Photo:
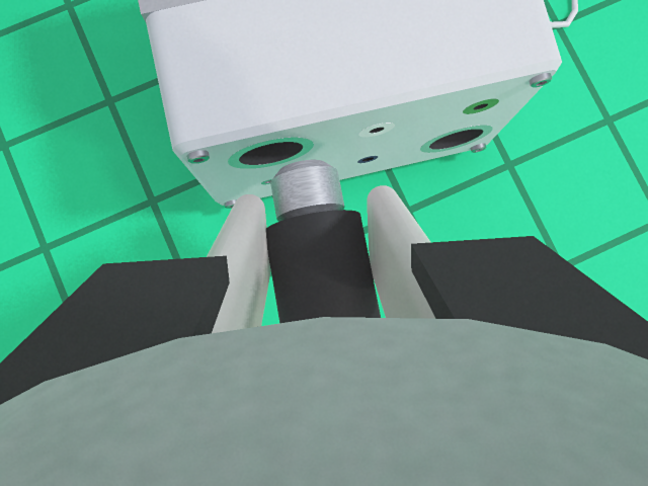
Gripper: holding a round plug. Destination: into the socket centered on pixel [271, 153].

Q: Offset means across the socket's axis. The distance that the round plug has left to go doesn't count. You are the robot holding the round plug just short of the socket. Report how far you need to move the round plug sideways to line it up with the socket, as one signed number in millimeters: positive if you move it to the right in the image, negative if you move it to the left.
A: -7 mm

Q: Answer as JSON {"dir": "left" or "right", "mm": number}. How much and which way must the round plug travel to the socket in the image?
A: {"dir": "left", "mm": 7}

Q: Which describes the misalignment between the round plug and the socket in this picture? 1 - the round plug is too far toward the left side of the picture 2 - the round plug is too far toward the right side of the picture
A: 2

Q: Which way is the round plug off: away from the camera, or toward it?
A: toward

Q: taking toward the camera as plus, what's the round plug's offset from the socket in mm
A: +12 mm

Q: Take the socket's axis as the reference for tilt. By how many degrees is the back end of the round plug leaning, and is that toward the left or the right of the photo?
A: 3°, toward the left.

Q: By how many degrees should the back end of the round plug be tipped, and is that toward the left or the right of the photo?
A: 3°, toward the right.

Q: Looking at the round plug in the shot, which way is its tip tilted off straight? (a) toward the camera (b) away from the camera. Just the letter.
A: b

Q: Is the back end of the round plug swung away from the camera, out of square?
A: No
